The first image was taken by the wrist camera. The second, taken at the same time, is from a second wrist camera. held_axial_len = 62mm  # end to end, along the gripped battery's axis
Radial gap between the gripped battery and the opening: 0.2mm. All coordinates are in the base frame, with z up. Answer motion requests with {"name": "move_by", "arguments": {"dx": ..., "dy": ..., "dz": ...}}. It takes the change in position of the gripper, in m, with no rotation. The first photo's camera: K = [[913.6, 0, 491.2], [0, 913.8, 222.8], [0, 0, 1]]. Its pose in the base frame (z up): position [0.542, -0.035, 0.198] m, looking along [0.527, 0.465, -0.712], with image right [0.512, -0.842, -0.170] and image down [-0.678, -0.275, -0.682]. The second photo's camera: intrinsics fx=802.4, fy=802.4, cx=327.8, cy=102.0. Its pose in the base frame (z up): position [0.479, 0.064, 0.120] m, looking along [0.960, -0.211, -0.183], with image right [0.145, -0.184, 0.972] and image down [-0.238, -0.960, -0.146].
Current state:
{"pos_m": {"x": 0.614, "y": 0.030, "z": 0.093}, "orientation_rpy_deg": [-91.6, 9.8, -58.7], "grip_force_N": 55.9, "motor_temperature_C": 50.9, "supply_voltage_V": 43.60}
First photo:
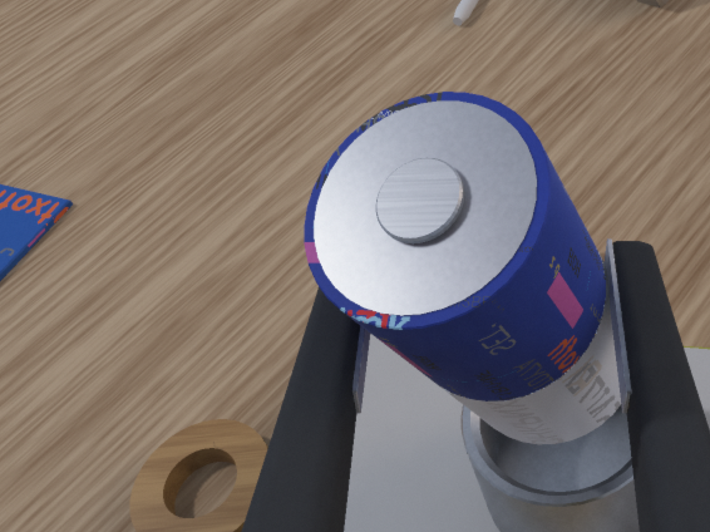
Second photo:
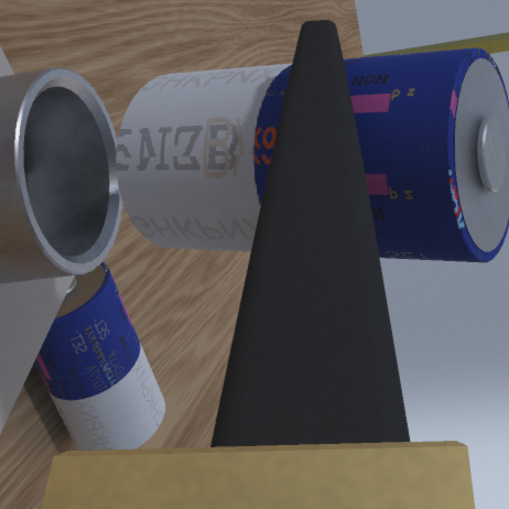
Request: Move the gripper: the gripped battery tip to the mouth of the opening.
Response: {"name": "move_by", "arguments": {"dx": 0.001, "dy": 0.001, "dz": -0.021}}
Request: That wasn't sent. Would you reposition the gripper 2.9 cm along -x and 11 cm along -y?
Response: {"name": "move_by", "arguments": {"dx": -0.029, "dy": -0.110, "dz": 0.000}}
